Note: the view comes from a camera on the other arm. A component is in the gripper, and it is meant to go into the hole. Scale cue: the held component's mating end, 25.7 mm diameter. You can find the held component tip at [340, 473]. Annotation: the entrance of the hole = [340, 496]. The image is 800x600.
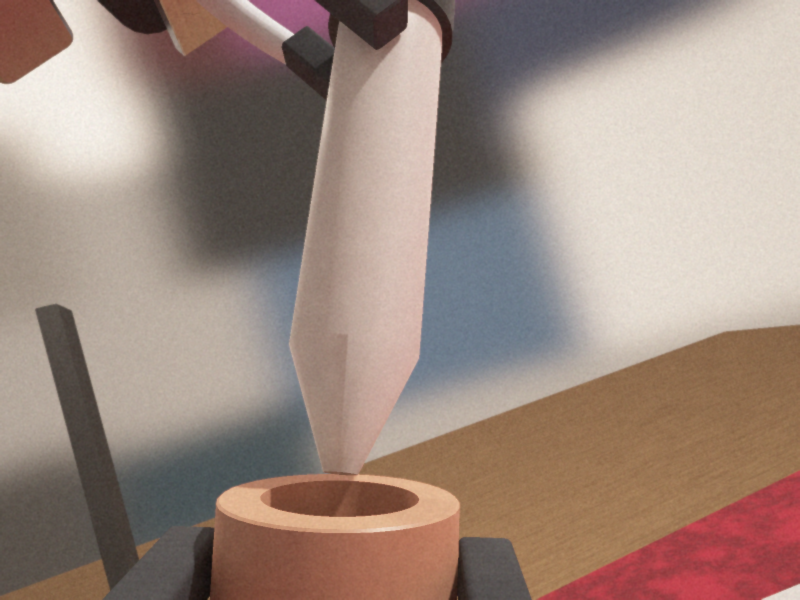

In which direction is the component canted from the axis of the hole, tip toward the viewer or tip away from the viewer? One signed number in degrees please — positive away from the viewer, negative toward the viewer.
-15

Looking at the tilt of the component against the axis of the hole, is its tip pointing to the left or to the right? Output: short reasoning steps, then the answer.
Tip at [340, 473]
50 mm back along its center line: [368, 232]
If it were straight, that would be at [352, 207]
The difference has a component of 17.2 px to the right
At about 4.93 px/mm, that's 17.2 / 4.93 = 3.5 mm
Its back end leans asin(3.5 / 50) = 4° that way, so its tip points to the left
Answer: Left

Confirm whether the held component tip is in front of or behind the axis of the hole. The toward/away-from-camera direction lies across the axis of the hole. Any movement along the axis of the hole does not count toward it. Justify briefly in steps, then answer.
Tip at [340, 473], hole at [340, 496]
Gap along the axis ≈ 2.6 mm
Pushed straight in, it lands at [339, 488]
Its miss has a component of 8.2 px away from the viewer
Scale that way ≈ 1.24 px/mm
Offset = 8.2 / 1.24 = 6.6 mm
Answer: Behind
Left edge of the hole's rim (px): [261, 495]
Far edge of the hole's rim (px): [341, 480]
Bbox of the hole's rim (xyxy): [260, 480, 418, 517]
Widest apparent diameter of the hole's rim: 158 px
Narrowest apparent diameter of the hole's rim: 36 px
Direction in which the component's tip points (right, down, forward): [-0.08, 0.93, -0.36]
